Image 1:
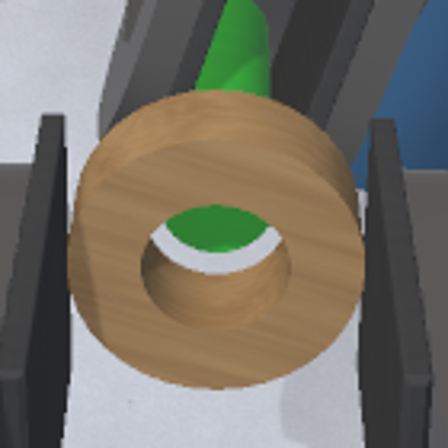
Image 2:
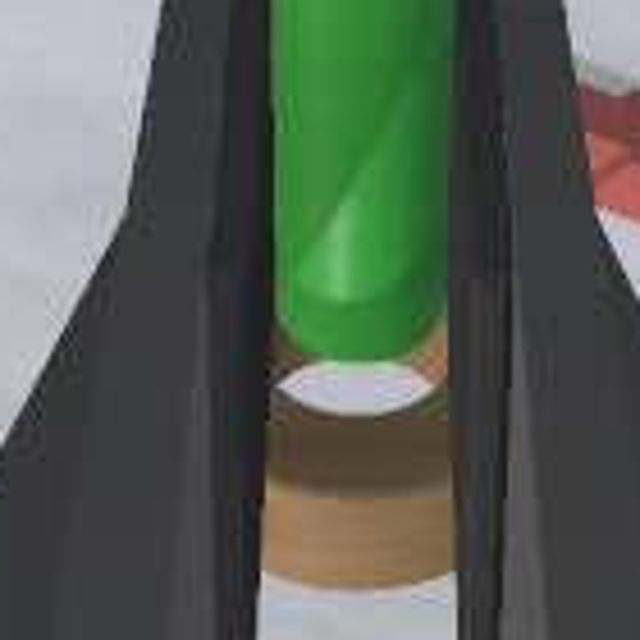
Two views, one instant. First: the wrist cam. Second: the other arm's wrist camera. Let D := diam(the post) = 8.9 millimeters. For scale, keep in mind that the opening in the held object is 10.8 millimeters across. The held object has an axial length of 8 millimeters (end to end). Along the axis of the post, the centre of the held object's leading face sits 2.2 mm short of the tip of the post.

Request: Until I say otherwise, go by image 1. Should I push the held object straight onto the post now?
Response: Yes. It's lined up and straight, so guide it straight on.
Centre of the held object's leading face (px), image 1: (216,213)
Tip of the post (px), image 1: (217,204)
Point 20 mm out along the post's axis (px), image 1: (214,359)
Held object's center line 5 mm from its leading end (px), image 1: (216,249)
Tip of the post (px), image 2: (360,300)
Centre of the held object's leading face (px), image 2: (356,336)
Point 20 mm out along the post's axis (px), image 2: (358,543)
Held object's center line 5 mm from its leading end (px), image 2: (356,399)
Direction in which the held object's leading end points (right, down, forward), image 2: [-0.01, -0.79, -0.62]
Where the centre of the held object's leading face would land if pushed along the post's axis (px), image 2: (356,307)
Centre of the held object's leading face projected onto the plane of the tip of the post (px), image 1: (217,198)
